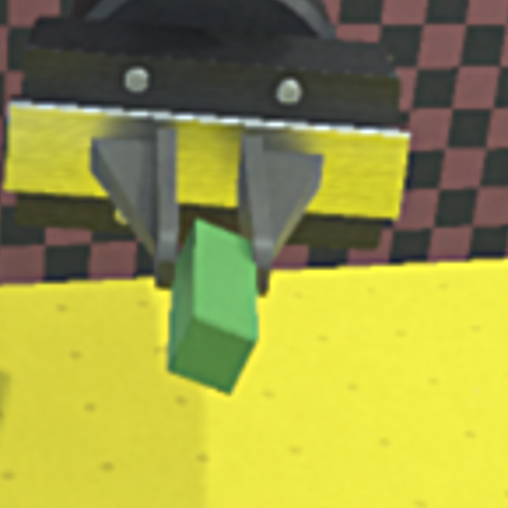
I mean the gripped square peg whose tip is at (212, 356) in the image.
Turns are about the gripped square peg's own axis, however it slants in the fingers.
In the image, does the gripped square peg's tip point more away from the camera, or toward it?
Toward
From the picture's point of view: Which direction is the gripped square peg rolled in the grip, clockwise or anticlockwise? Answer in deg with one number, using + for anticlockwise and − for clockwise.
-18.3
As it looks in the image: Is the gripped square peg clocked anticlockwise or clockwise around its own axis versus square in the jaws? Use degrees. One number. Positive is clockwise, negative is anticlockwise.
18.3
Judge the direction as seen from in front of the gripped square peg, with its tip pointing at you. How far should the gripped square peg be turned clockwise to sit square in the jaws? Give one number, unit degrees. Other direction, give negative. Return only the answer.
-18.3
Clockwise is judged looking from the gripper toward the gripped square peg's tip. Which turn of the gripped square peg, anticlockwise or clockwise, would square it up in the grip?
Clockwise
